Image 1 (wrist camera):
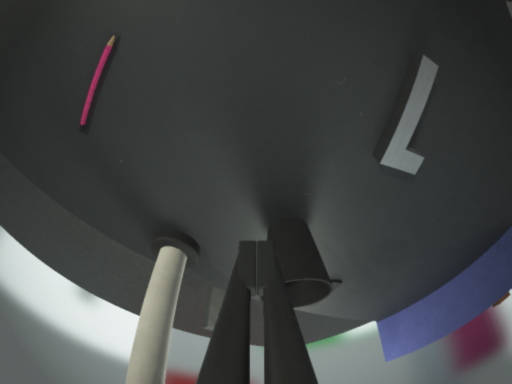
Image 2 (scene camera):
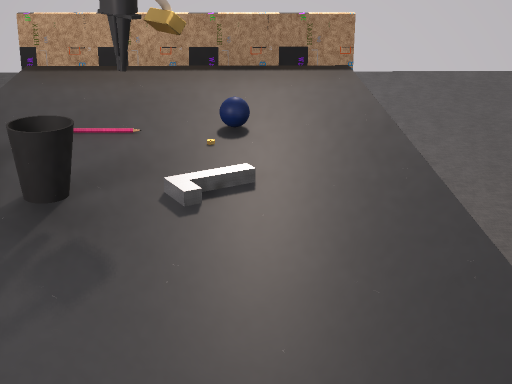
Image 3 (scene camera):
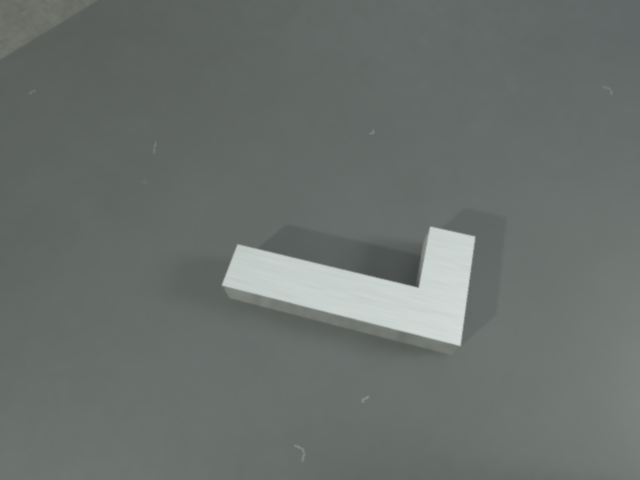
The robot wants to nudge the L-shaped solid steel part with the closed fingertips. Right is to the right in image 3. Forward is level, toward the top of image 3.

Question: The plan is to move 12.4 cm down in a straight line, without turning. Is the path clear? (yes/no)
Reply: yes
